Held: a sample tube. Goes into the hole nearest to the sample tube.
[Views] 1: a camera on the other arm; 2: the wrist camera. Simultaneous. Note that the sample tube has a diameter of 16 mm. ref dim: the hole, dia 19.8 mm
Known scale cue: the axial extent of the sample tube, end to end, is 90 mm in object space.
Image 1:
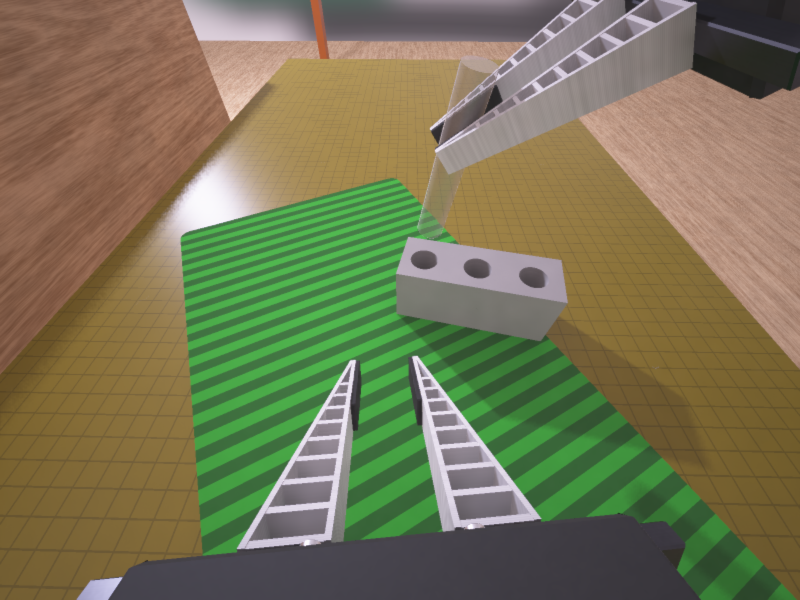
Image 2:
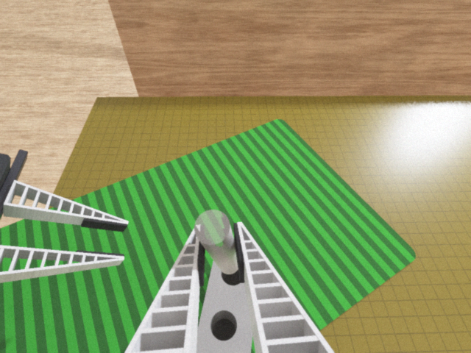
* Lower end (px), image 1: (429, 230)
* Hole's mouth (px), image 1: (424, 259)
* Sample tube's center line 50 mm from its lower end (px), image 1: (451, 158)
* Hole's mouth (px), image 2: (232, 273)
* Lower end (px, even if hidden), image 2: (229, 263)
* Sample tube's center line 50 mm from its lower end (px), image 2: (221, 247)
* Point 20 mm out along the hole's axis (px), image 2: (233, 265)
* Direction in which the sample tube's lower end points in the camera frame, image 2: [0.08, 0.49, 0.87]
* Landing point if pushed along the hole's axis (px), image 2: (228, 274)
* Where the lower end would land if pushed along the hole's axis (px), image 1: (426, 262)
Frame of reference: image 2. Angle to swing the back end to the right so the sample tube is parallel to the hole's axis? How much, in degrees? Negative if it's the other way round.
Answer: +5
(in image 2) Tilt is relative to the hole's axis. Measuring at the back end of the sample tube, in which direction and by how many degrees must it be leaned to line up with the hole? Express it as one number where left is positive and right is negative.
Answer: -5°
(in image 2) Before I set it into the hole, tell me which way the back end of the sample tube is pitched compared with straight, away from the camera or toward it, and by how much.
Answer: Toward the camera by 8°
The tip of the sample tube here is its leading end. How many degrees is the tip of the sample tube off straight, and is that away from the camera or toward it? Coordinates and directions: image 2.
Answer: 8°, away from the camera
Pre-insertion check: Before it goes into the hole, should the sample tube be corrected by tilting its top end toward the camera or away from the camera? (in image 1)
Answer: Its top end should be tilted 5° away from the camera.
